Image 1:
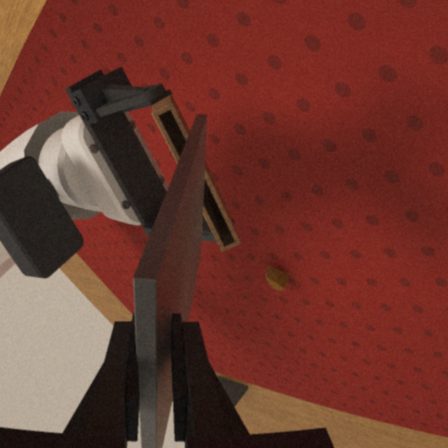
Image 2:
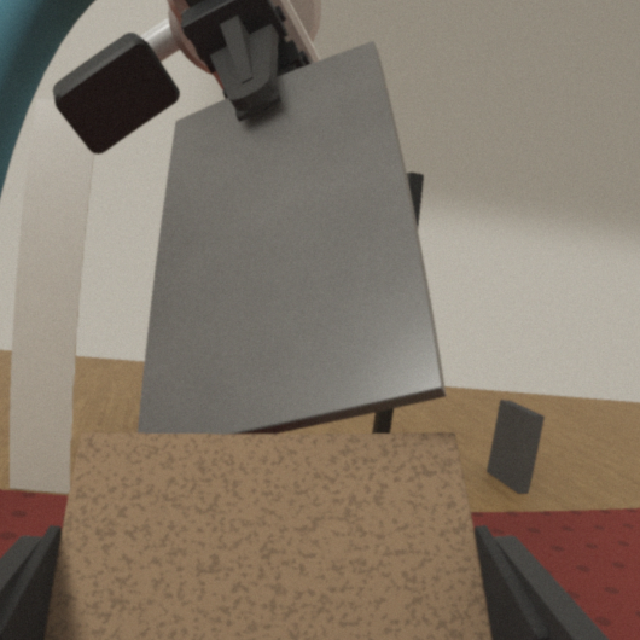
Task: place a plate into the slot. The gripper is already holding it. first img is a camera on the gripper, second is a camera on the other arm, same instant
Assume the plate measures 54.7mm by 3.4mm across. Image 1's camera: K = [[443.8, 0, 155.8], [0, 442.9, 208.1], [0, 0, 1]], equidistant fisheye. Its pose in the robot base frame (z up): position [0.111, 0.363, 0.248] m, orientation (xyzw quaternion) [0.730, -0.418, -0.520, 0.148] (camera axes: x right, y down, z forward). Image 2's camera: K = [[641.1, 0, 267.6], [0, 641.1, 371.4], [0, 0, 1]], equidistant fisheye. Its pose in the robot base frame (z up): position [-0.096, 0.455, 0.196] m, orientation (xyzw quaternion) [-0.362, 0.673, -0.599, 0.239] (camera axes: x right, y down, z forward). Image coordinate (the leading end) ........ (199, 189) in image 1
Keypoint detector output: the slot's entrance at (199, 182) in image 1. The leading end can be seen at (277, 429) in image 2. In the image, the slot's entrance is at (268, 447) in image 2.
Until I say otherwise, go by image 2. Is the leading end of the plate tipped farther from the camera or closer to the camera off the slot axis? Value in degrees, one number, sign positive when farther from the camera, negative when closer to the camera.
11.7

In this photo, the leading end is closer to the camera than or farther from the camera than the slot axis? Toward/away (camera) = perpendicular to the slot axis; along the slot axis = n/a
closer

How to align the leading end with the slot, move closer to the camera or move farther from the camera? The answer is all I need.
farther

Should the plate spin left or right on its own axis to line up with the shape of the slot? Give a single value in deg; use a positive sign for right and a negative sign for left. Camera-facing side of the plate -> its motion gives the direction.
27.1

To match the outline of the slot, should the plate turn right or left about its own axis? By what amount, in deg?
27.1° right

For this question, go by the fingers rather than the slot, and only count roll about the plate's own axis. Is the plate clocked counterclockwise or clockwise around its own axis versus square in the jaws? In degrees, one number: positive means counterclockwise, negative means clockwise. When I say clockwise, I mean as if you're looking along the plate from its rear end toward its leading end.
0.4
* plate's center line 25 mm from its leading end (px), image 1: (191, 223)
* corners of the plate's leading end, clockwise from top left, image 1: (196, 113), (207, 114), (200, 255), (191, 254)
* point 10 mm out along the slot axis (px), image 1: (202, 191)
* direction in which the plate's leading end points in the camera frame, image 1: [0.18, -0.45, 0.87]
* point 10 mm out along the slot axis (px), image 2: (268, 398)
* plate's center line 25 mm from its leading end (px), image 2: (275, 301)
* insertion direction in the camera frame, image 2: [0.00, 0.75, -0.66]
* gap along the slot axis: 3 mm
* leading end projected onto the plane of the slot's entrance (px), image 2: (277, 443)
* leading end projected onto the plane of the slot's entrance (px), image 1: (198, 186)
